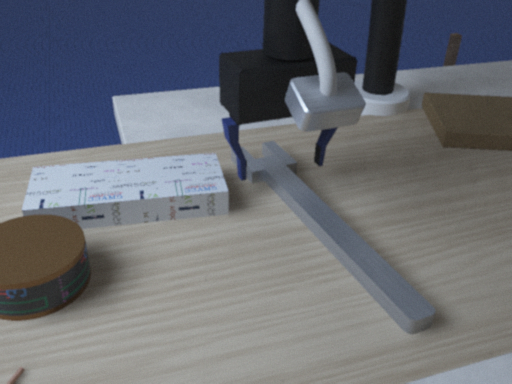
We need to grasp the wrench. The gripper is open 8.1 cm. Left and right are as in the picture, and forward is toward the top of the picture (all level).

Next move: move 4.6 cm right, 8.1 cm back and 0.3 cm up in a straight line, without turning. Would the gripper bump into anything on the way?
No
